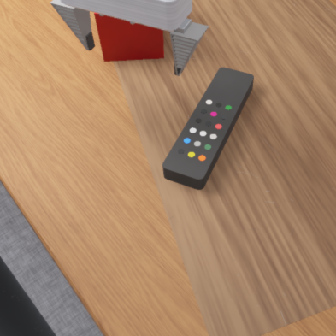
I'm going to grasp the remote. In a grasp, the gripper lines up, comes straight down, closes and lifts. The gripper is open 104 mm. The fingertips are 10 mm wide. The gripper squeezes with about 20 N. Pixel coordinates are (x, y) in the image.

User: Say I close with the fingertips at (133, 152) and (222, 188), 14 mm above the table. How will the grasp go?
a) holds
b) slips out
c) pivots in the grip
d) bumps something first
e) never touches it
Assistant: a
